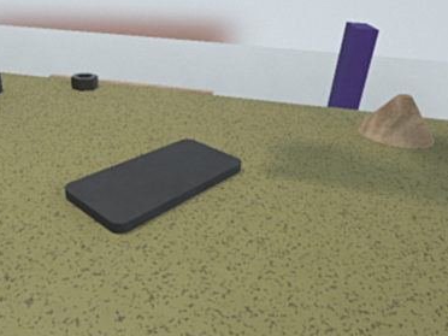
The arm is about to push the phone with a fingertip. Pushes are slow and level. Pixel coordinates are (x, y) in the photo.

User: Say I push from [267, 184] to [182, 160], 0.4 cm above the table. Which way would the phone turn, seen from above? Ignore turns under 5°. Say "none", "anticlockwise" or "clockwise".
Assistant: anticlockwise

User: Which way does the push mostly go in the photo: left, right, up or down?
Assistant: left
